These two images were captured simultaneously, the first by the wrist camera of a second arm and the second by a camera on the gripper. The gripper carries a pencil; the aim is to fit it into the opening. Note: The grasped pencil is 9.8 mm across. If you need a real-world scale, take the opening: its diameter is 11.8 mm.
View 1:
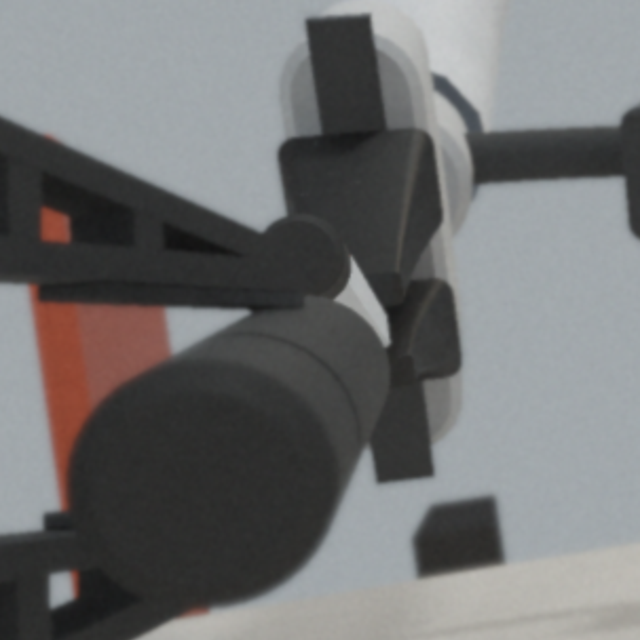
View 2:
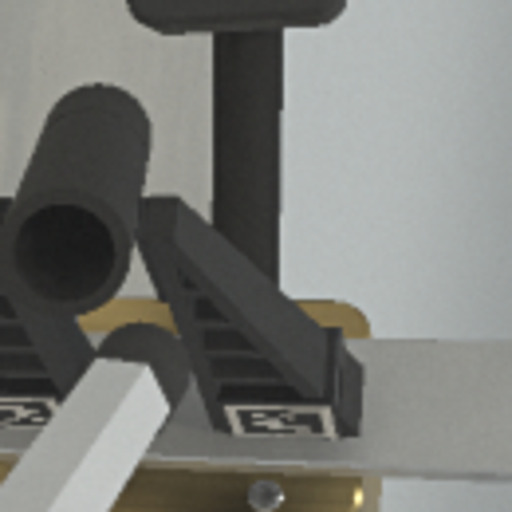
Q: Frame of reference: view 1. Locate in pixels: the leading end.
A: [299, 254]

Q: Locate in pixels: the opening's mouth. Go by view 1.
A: [306, 374]

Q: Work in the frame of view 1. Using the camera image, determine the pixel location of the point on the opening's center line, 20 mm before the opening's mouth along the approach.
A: [325, 354]

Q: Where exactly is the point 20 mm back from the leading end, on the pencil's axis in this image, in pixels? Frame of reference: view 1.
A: [316, 276]

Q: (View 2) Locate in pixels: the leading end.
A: [145, 365]

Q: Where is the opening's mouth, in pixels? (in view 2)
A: [63, 253]

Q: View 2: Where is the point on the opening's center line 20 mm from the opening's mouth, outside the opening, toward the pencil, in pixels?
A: [48, 305]

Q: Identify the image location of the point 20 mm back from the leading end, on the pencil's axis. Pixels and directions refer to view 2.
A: [97, 435]

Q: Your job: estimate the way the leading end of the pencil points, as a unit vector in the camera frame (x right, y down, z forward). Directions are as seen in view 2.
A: [0.38, -0.36, 0.85]

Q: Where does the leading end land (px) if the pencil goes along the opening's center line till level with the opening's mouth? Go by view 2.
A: [156, 279]

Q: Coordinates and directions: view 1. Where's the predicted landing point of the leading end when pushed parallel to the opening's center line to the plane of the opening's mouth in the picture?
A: [265, 267]

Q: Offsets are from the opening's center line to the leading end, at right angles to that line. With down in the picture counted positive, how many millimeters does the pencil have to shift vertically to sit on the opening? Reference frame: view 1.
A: 10.5 mm

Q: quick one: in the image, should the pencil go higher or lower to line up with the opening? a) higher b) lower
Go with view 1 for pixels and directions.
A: b

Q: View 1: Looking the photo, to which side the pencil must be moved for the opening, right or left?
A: Right

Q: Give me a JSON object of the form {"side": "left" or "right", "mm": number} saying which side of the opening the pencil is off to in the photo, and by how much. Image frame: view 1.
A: {"side": "left", "mm": 3.3}

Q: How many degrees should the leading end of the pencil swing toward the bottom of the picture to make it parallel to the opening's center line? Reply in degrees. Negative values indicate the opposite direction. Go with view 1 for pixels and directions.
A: 10

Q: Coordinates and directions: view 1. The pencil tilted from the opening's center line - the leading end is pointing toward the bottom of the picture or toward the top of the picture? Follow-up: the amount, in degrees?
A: 10 deg up
